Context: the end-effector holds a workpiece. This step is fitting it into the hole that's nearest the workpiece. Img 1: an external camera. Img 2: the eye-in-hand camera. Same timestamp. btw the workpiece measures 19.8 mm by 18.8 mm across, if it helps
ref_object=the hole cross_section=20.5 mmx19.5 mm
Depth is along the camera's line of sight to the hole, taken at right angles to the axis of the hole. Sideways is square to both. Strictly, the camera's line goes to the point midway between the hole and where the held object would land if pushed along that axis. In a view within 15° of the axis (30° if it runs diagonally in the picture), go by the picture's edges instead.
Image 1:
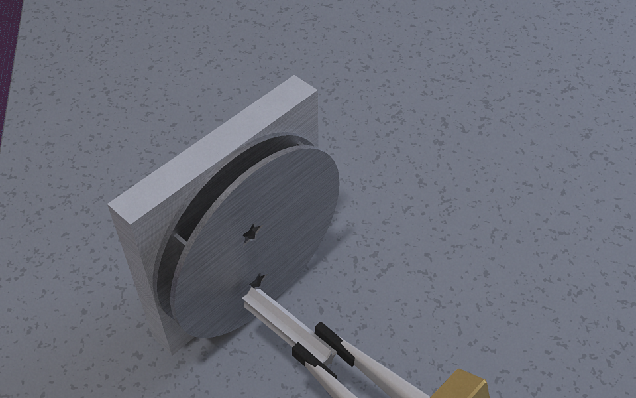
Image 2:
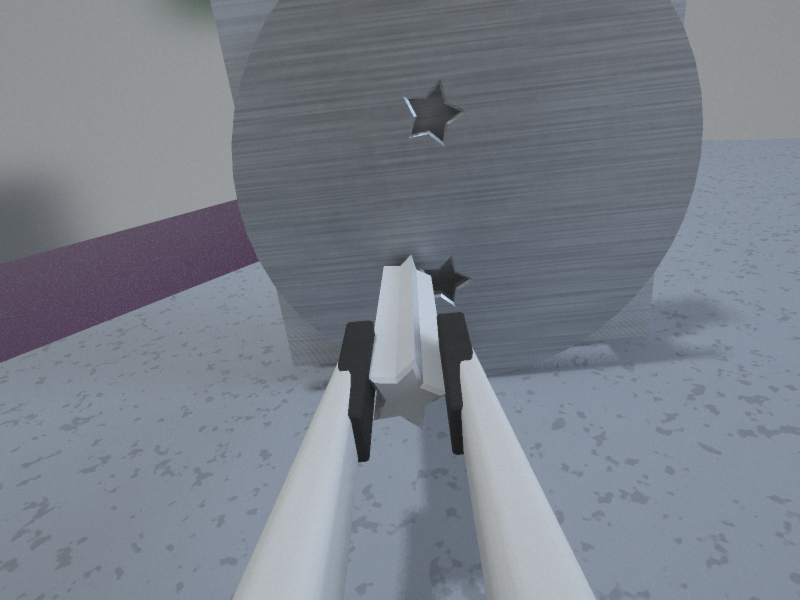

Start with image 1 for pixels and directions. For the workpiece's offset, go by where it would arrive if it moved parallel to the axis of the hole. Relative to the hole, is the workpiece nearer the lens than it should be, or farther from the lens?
Nearer

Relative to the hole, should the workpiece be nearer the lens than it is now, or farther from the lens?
Farther

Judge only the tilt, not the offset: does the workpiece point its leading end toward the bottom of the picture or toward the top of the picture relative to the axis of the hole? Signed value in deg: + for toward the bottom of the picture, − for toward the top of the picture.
+1

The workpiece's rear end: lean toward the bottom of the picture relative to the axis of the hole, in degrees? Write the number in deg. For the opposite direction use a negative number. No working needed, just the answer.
-1

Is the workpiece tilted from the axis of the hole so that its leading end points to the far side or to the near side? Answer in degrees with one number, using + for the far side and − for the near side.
+3

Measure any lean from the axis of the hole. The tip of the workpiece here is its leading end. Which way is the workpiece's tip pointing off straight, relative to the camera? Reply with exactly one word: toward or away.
away

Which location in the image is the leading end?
(249, 295)

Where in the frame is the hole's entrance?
(257, 282)

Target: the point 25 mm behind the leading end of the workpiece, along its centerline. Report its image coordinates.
(270, 312)

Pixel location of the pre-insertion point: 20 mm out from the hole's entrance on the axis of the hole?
(273, 296)

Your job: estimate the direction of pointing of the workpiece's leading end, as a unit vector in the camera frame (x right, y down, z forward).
[-0.72, -0.49, 0.48]

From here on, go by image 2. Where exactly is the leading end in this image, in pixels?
(405, 277)

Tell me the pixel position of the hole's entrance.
(444, 282)

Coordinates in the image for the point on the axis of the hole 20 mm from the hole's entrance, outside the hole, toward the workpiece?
(448, 301)

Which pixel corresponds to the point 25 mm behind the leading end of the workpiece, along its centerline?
(405, 299)

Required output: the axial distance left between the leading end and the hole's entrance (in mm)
8.0 mm

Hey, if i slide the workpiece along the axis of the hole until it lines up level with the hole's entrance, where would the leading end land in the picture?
(405, 270)

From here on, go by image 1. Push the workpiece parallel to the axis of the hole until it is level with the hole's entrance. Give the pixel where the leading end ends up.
(242, 289)

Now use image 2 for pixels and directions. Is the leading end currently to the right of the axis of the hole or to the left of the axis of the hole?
Left

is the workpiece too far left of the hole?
yes

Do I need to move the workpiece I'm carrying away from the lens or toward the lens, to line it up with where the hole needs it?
I need to move it away from the lens.

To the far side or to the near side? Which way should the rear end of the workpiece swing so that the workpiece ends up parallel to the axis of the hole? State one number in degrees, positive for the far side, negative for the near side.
+3

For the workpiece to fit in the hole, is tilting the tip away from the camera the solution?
No
